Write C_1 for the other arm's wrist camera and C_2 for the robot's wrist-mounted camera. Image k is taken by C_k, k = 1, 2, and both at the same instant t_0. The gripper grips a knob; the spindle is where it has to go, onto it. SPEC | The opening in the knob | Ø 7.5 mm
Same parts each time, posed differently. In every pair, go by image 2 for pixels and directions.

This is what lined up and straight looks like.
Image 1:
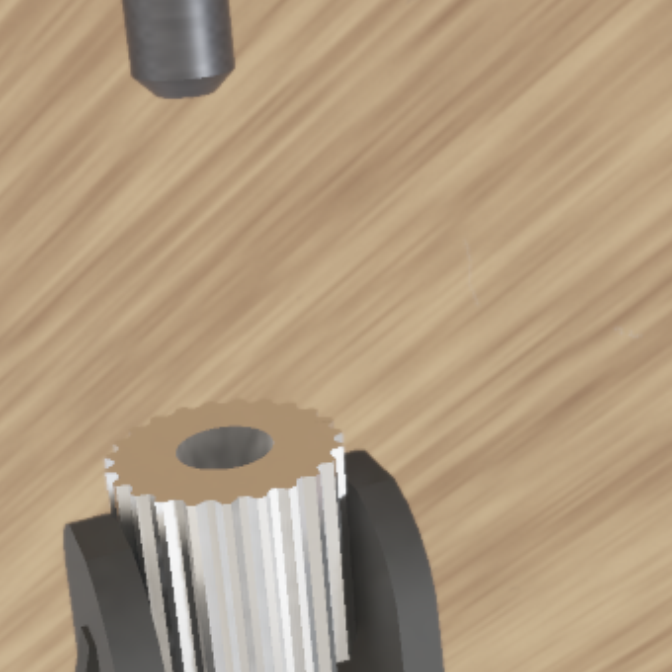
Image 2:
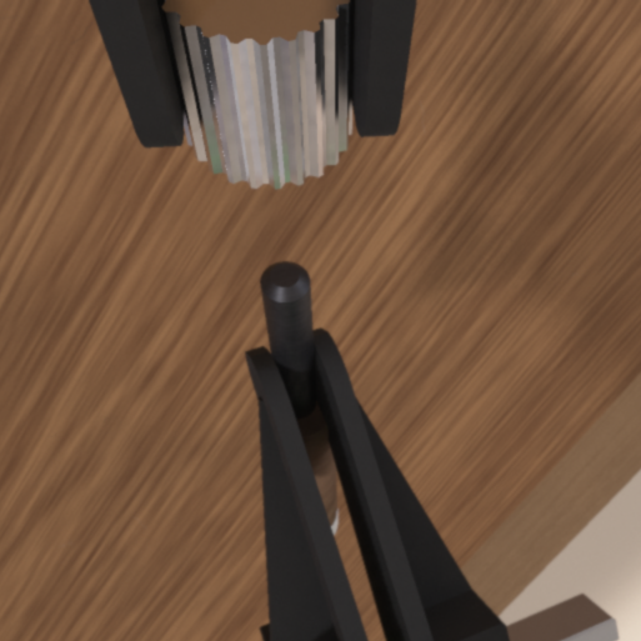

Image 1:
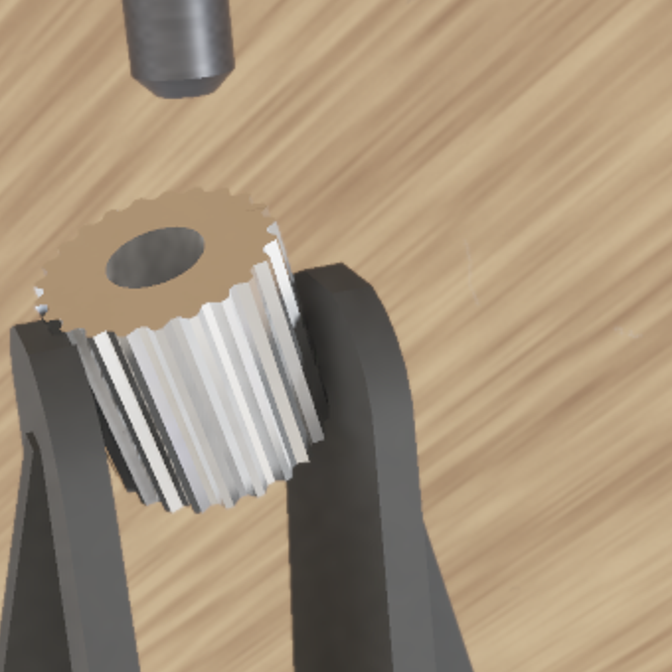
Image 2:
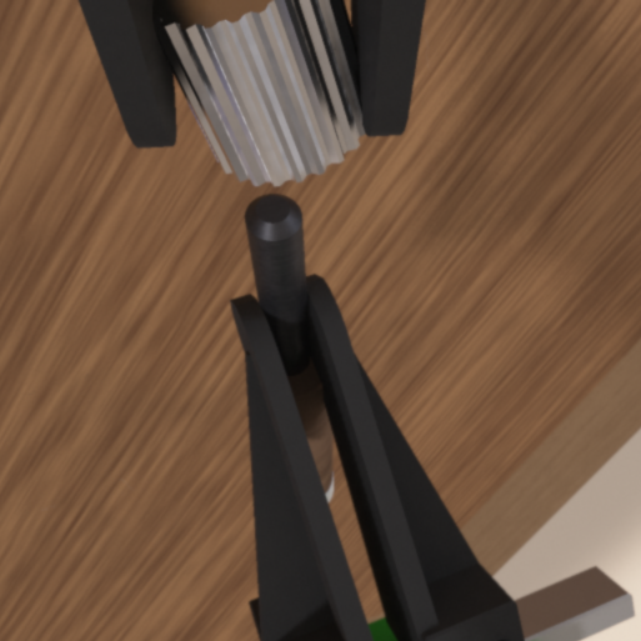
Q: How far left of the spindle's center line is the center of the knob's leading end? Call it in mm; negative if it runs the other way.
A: -3.2
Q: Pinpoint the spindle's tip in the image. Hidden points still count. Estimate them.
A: [272, 209]

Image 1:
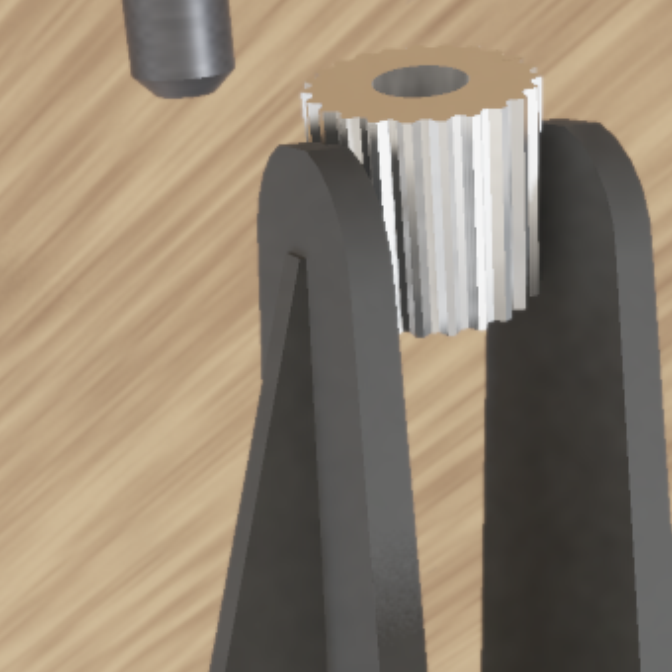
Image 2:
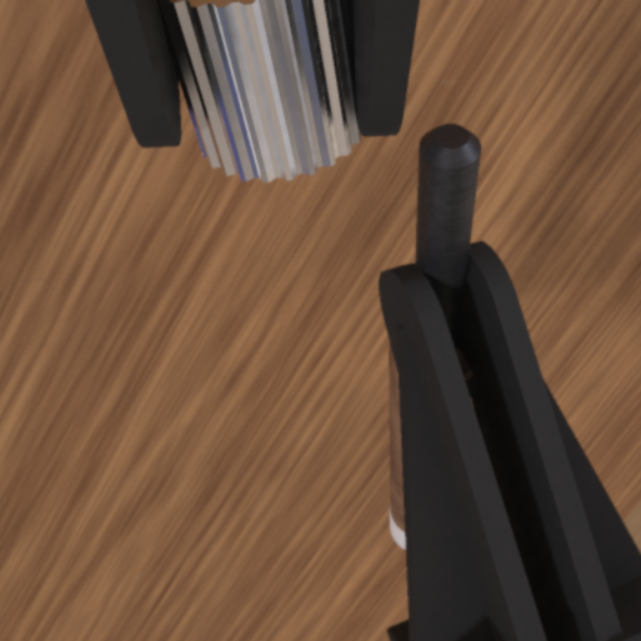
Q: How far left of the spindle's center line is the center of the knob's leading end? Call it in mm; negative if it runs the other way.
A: 18.7
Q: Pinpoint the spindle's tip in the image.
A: [451, 135]

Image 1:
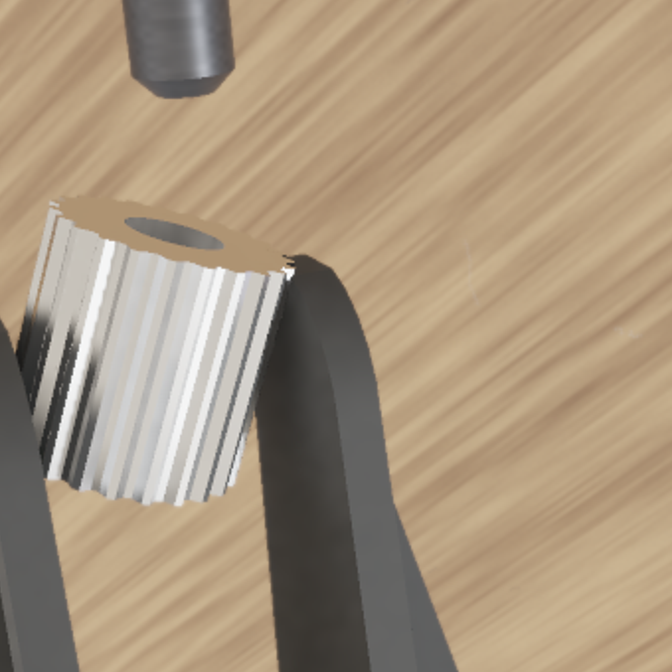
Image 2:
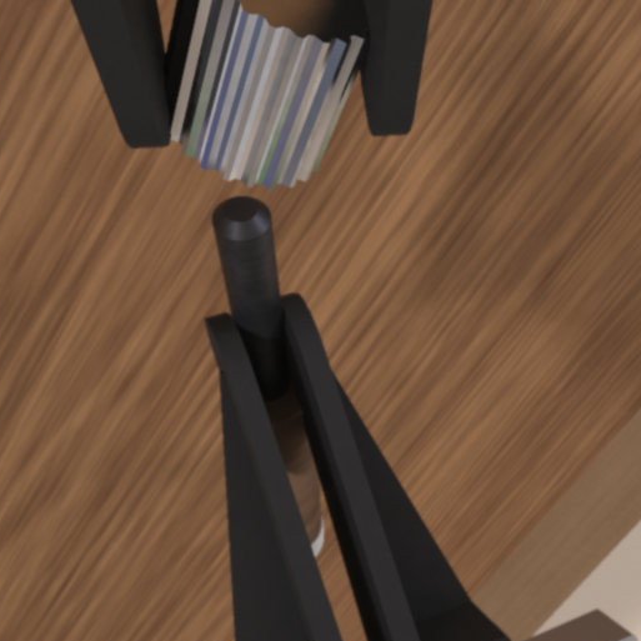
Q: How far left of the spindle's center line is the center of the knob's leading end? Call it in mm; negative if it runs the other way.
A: -1.6
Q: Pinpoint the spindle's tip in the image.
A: [240, 208]

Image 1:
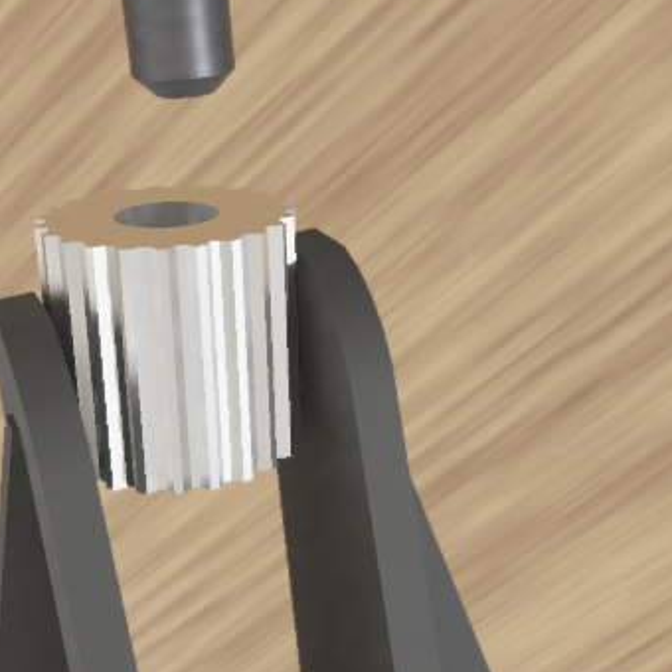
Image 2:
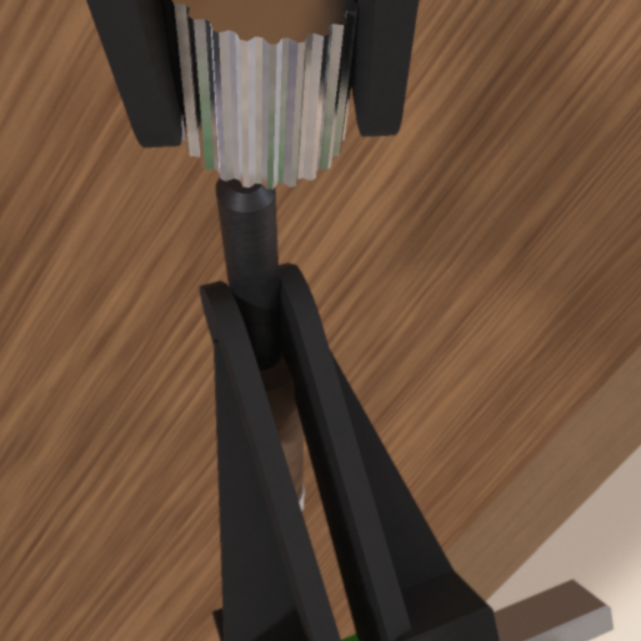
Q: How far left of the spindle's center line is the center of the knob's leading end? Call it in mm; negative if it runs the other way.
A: -2.4
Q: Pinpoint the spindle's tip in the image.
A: [244, 180]
